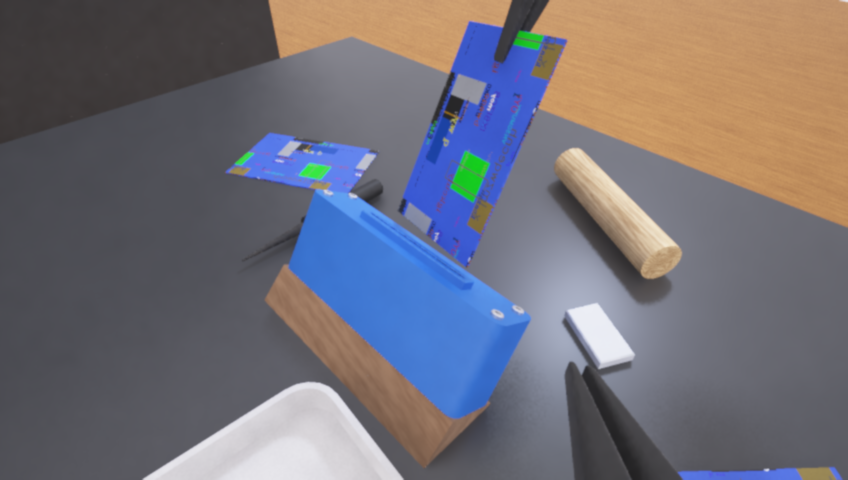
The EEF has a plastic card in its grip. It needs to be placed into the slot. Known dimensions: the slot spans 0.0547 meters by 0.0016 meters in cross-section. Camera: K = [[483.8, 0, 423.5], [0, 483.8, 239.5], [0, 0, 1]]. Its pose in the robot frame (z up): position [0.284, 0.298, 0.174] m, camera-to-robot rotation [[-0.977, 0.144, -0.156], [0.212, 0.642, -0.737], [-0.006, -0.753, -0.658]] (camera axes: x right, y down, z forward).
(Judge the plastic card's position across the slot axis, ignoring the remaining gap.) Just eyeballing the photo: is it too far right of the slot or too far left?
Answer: It's too far right.
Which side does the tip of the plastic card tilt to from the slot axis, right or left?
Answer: right
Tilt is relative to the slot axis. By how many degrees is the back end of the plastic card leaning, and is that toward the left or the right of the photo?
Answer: 2°, toward the left.
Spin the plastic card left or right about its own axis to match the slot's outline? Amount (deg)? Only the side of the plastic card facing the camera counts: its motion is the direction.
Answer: 14° right
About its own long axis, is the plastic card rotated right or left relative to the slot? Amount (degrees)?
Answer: 14° left
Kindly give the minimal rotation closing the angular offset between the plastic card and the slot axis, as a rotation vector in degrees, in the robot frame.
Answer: [0, -2, -1]
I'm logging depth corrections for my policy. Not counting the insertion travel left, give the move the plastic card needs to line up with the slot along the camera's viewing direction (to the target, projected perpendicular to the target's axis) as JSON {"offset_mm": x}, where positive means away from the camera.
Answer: {"offset_mm": -10.7}
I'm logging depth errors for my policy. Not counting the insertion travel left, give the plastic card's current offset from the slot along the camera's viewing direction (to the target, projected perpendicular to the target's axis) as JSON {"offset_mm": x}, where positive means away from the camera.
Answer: {"offset_mm": 10.7}
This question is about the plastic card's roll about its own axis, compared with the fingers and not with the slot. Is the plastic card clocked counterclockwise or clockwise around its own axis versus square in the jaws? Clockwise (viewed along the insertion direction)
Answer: clockwise
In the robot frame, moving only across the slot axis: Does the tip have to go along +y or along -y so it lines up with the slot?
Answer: +y
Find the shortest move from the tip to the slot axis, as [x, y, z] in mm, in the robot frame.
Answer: [6.9, 7.1, 6.1]
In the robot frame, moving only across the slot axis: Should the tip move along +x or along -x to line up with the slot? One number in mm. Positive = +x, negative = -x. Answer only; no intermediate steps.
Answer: +6.9
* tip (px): [429, 236]
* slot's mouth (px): [414, 242]
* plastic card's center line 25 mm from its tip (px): [451, 181]
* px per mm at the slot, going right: 2.5
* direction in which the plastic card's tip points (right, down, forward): [-0.36, 0.89, 0.28]
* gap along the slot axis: 1.8 mm
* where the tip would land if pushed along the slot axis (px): [427, 240]
